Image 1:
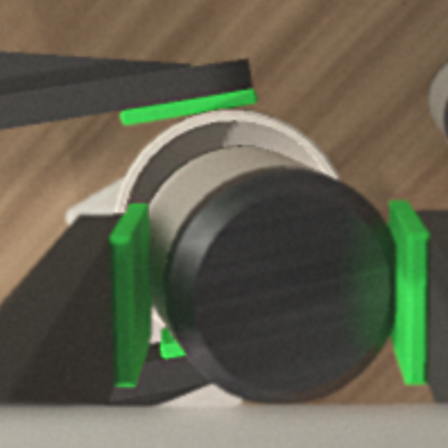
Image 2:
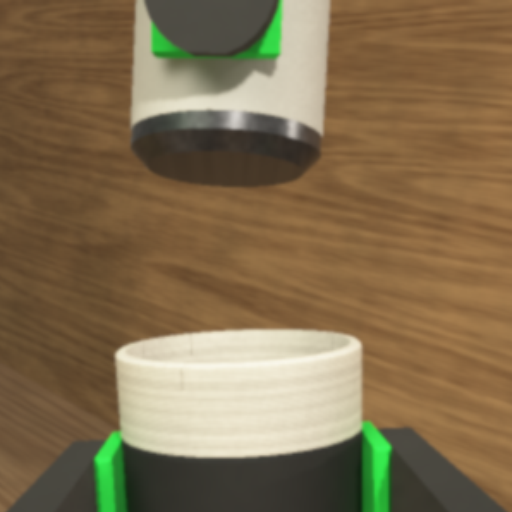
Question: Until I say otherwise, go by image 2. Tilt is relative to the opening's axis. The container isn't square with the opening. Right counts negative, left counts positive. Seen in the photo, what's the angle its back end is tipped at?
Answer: -5°
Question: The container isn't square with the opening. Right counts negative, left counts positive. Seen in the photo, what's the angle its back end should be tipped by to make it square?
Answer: 5°
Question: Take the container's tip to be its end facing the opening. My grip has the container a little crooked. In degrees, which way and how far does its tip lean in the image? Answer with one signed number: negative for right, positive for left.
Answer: 5°
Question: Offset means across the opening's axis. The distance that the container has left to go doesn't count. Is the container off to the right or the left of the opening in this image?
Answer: The left
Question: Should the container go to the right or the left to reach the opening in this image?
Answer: The right
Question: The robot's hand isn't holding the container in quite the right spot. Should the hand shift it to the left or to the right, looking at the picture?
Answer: It should shift it to the right.
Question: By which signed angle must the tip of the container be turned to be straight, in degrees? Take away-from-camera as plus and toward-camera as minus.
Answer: +11°
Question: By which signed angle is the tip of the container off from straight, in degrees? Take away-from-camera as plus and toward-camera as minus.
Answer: -11°
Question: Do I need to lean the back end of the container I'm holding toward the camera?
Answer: Yes.
